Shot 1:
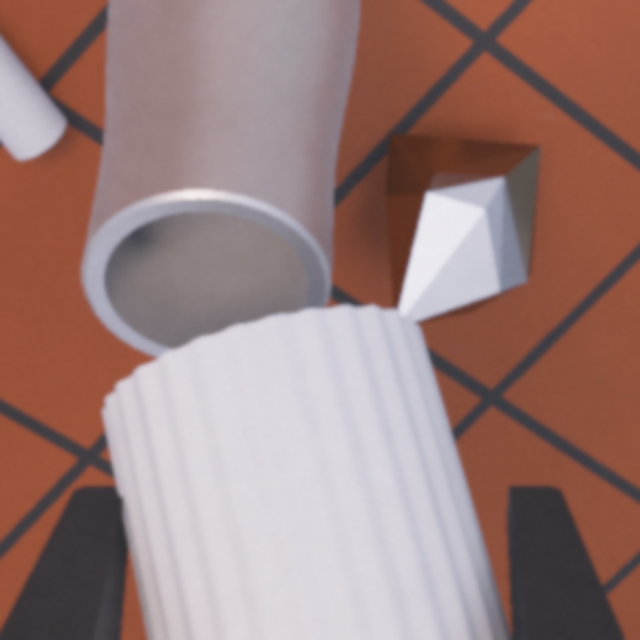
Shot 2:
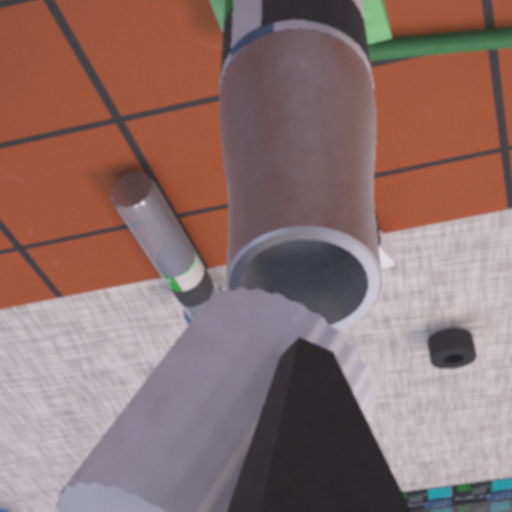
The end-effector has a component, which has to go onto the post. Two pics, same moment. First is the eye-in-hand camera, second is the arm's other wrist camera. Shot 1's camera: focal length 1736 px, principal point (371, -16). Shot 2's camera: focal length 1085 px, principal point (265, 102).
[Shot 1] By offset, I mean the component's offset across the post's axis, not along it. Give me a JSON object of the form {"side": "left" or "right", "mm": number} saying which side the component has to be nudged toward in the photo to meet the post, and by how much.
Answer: {"side": "left", "mm": 5}

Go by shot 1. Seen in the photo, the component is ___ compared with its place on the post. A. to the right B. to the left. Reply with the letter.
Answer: A

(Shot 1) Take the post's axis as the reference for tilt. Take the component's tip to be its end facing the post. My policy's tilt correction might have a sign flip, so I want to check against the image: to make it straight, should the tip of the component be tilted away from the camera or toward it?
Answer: The tip should be tilted away from the camera.

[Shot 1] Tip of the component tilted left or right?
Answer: Left

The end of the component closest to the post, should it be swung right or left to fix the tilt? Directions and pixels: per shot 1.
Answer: It should be swung right.

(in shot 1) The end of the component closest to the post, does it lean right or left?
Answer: It leans left.
